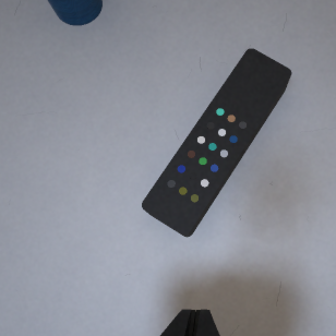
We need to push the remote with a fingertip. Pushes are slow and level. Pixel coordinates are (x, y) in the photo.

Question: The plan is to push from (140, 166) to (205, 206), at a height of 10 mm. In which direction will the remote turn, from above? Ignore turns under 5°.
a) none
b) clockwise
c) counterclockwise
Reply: c
